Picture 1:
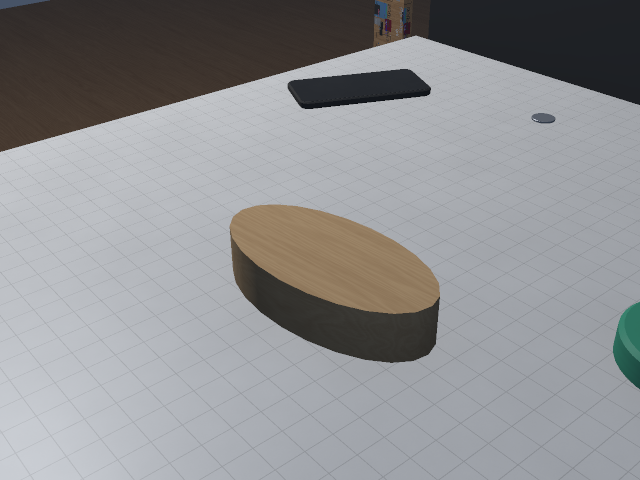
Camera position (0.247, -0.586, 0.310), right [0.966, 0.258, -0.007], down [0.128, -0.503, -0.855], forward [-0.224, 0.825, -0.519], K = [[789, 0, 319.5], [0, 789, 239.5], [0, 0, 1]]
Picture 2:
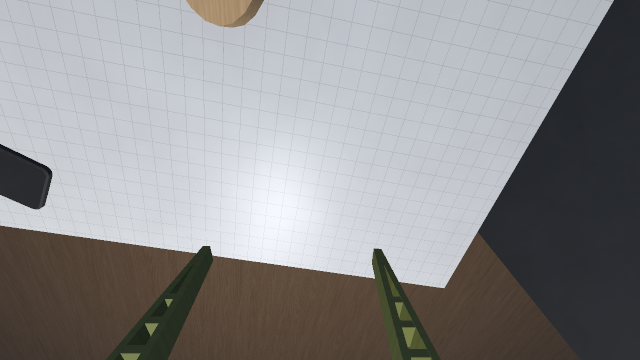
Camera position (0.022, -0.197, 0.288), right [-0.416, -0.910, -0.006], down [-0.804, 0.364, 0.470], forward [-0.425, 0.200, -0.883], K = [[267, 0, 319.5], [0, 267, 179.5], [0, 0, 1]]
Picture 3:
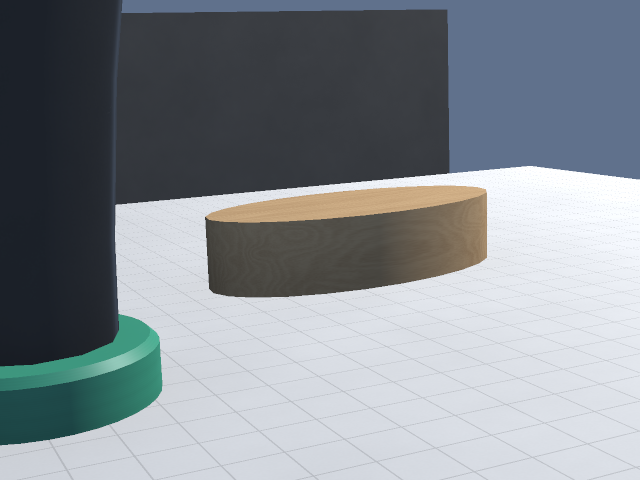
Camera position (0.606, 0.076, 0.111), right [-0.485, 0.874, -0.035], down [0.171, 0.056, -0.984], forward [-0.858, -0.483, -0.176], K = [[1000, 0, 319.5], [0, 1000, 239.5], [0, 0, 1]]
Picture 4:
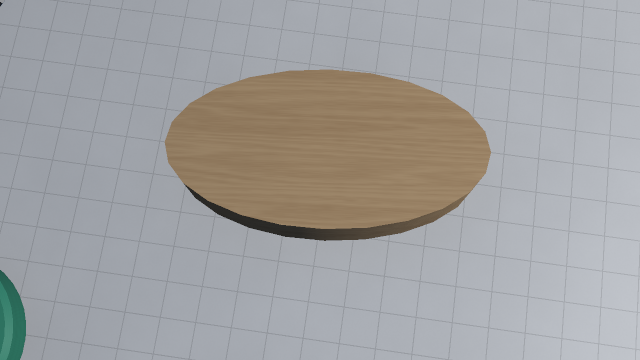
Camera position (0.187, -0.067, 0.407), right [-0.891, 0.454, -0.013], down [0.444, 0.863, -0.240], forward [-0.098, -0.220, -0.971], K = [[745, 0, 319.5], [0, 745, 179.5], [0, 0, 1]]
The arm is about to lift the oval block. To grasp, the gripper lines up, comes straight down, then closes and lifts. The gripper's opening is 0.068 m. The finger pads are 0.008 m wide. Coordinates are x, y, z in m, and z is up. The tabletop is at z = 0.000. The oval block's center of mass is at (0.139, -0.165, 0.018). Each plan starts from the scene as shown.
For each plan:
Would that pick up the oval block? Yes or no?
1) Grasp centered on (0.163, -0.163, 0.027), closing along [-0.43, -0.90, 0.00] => No
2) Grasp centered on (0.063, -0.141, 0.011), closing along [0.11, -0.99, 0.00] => No
